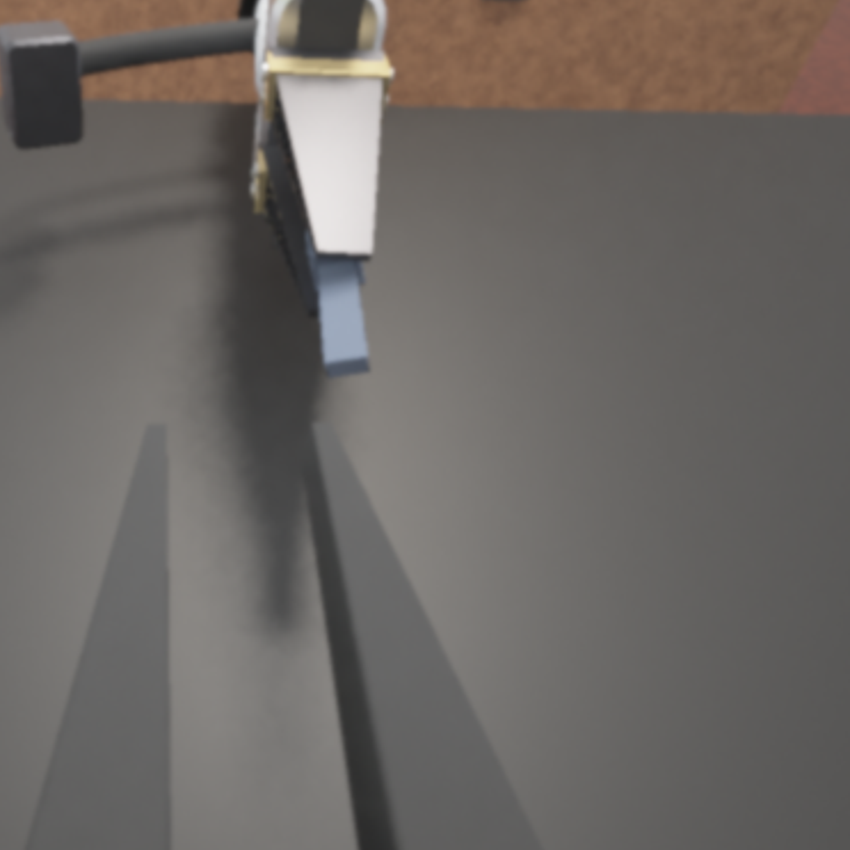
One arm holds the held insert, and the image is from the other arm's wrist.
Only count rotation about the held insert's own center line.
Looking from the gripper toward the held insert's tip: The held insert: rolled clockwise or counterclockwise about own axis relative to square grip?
Clockwise

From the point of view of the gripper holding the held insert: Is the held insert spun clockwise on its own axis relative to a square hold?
Yes

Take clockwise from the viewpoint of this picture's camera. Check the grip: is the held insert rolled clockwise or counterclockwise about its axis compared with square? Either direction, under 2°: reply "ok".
Counterclockwise

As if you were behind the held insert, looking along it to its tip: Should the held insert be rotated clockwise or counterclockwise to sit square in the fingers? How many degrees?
17° counterclockwise
